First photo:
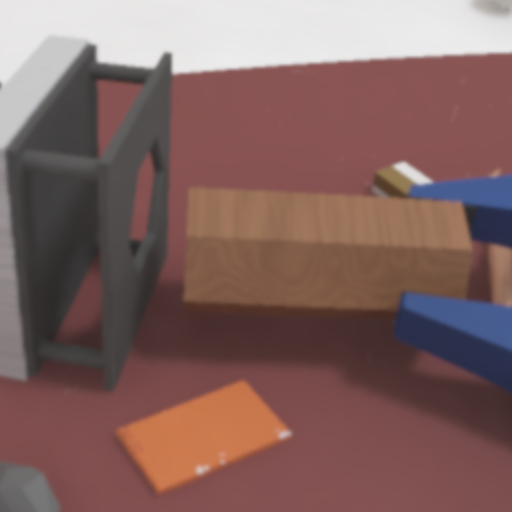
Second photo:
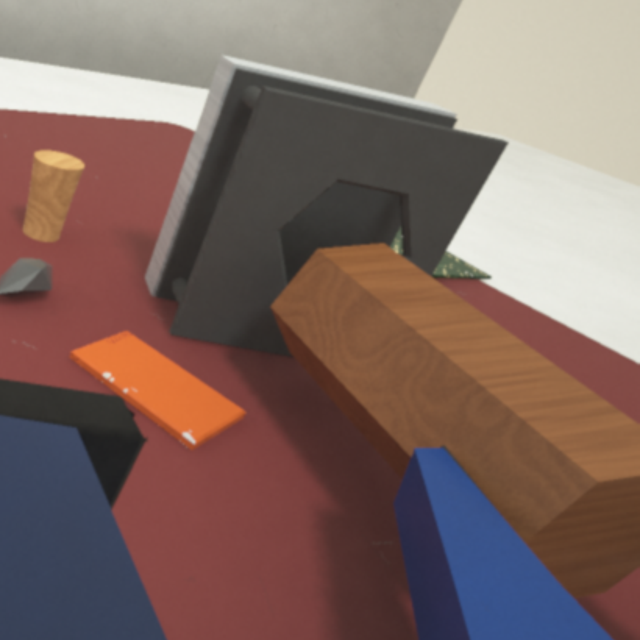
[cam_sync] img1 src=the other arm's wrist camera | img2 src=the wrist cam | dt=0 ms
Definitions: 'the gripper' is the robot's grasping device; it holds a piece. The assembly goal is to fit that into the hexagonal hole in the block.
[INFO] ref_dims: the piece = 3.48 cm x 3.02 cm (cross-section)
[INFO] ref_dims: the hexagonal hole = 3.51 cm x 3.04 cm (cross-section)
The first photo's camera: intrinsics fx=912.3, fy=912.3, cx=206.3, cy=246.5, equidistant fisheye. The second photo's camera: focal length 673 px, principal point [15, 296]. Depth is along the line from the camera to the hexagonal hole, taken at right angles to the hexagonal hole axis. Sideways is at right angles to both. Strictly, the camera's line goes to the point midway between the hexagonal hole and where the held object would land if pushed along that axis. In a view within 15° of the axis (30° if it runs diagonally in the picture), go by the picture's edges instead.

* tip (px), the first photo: [186, 250]
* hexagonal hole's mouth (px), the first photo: [147, 205]
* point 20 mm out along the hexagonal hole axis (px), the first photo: [221, 216]
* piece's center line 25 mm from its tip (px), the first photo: [279, 254]
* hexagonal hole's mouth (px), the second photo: [344, 245]
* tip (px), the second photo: [335, 300]
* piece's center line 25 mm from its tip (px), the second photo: [400, 359]
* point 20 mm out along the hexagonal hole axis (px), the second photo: [381, 281]
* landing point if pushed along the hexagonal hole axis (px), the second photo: [317, 278]
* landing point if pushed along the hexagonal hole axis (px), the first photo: [144, 244]

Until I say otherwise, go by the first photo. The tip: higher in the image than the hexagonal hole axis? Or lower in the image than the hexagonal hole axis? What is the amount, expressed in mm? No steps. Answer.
10.3 mm lower

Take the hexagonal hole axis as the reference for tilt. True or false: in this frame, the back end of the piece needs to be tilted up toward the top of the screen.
False

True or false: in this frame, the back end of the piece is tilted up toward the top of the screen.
True

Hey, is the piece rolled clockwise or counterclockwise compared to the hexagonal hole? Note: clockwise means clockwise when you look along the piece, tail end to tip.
counterclockwise

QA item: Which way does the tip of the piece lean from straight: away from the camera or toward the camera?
The tip leans 9° toward the camera.

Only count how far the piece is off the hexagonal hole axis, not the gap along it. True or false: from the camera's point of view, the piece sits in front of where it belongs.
False

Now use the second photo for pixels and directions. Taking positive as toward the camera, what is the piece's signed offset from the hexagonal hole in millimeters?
-3.1 mm

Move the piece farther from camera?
No
